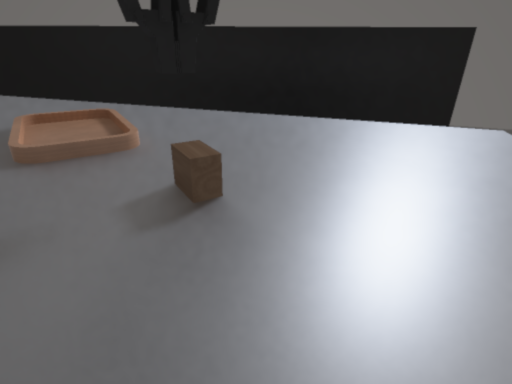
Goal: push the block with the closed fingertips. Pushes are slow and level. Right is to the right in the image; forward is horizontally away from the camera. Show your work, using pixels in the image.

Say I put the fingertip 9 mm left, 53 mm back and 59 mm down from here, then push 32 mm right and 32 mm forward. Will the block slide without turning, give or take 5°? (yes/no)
Center of mass: [196, 169]
Path: [149, 187] to [211, 168]
Looking along the push, its line passes 5 mm right of the center of mass.
Pushing on the right turns it counterclockwise.
Answer: no
